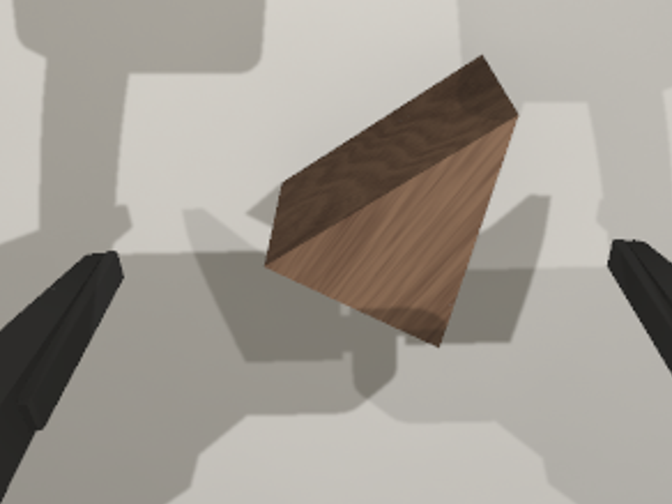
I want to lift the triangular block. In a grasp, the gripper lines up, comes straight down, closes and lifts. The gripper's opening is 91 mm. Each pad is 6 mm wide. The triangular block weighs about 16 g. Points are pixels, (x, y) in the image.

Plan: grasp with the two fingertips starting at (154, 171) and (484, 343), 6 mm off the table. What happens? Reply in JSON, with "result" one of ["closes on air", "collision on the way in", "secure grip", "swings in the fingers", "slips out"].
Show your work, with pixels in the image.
Way in: clear.
Between the pads: nothing. They close 6 mm to the side of it.
Answer: {"result": "closes on air"}
